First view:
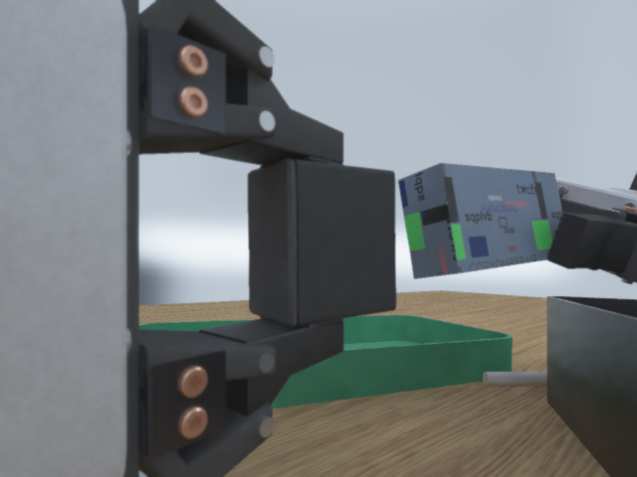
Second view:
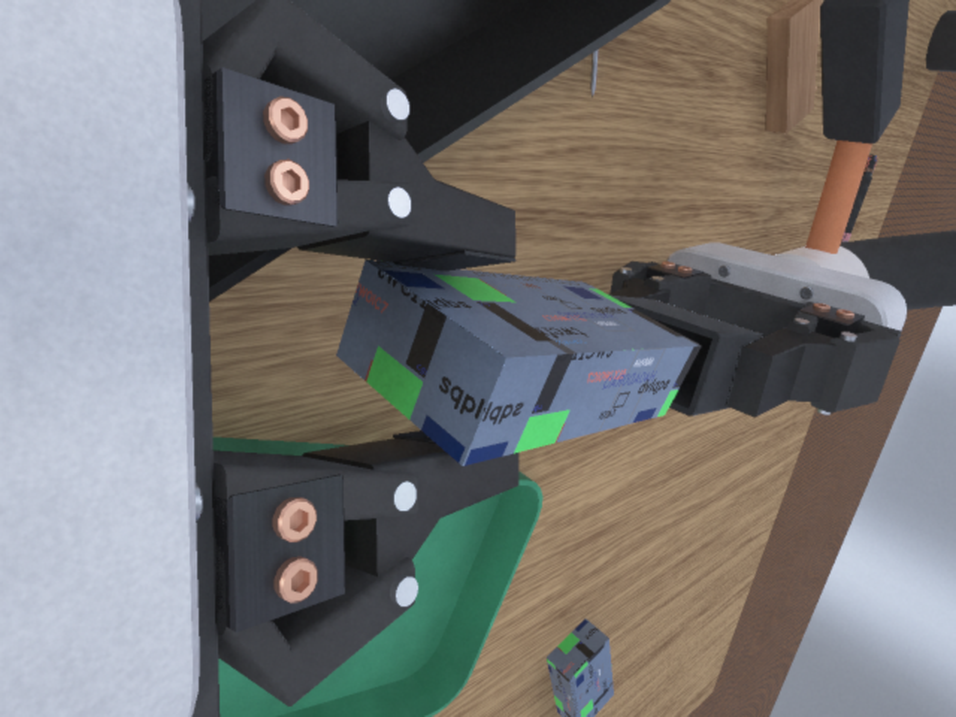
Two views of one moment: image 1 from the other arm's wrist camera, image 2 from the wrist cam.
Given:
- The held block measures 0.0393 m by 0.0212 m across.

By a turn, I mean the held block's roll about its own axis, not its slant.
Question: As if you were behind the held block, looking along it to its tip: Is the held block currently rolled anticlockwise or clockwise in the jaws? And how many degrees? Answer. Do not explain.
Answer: 29° clockwise
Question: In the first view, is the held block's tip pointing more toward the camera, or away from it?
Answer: toward
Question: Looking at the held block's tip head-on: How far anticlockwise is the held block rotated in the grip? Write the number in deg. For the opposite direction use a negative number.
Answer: 29
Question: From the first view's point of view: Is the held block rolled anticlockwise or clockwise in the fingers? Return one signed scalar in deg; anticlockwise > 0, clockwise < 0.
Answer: 29
